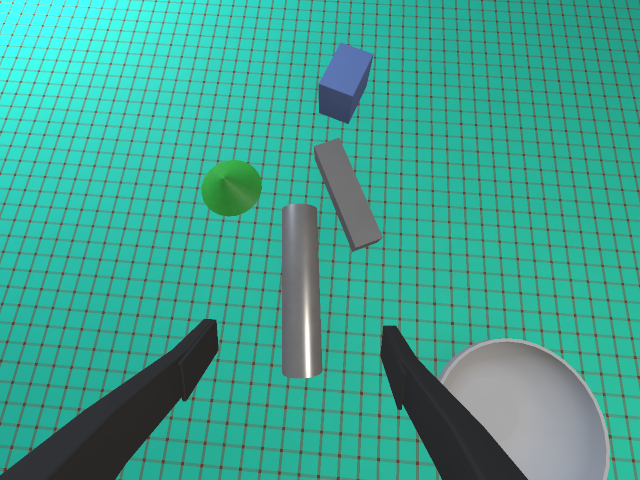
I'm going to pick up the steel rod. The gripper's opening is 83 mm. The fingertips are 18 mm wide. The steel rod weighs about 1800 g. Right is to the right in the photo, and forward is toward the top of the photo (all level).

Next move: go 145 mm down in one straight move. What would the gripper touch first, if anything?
Nothing
